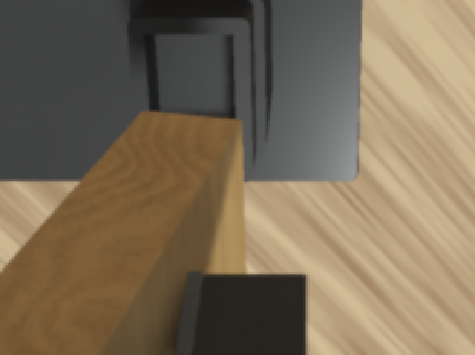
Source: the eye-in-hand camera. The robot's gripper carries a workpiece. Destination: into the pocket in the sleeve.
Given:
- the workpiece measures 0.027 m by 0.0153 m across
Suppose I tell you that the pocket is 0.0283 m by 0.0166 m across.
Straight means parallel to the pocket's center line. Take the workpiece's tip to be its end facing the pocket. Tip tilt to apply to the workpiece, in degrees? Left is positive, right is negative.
+11°
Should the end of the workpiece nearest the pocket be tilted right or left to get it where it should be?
left
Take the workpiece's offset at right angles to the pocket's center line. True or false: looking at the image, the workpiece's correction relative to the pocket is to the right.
False
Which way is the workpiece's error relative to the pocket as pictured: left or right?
Right
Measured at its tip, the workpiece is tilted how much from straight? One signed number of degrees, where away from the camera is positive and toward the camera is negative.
-4°
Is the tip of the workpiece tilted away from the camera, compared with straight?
No
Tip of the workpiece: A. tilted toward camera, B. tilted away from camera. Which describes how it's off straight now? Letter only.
A
